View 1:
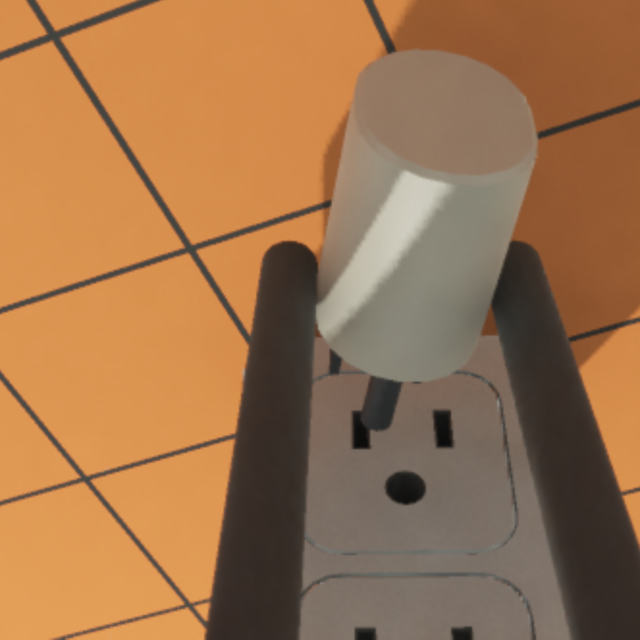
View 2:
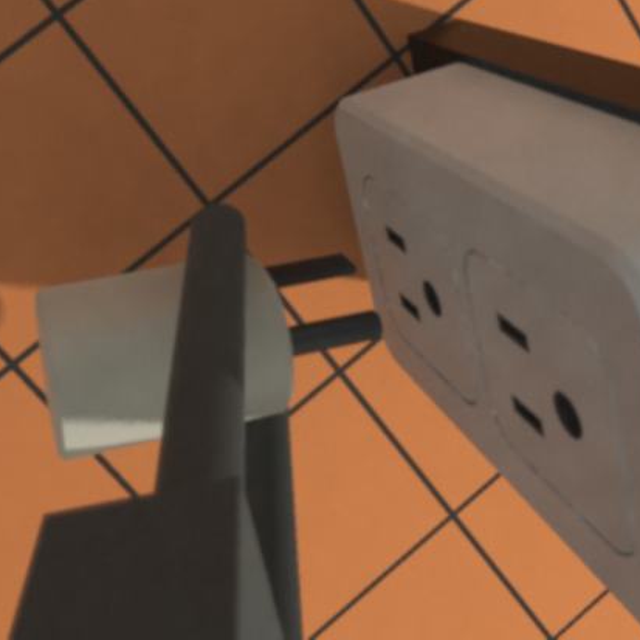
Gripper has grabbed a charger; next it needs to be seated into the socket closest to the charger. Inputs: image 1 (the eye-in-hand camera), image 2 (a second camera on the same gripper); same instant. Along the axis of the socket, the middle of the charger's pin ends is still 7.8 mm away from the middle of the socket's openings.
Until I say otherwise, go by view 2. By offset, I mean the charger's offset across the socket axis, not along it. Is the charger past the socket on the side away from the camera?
Yes

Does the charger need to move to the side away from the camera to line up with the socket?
No

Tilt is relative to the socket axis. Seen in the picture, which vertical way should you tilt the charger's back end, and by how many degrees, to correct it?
Down, 8°

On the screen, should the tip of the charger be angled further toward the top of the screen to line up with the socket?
Yes

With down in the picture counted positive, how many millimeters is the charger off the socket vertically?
0.8 mm

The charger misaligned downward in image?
Yes

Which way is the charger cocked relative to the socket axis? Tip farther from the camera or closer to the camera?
farther

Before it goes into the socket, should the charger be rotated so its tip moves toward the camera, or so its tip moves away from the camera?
It should be rotated so its tip moves toward the camera.
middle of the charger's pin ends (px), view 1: (374, 390)
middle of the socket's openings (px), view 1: (403, 455)
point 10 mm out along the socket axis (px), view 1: (405, 410)
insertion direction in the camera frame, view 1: [0.00, 0.82, 0.57]
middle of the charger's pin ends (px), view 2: (363, 309)
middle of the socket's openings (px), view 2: (415, 284)
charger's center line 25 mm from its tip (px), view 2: (220, 338)
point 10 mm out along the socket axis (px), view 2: (360, 304)
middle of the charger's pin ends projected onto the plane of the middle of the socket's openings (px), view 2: (405, 294)
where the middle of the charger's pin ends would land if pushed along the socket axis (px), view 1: (374, 424)

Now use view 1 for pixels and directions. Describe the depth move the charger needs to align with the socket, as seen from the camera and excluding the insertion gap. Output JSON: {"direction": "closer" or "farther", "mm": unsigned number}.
{"direction": "closer", "mm": 5.7}

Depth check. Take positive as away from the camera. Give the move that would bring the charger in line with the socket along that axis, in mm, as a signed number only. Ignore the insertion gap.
-5.7
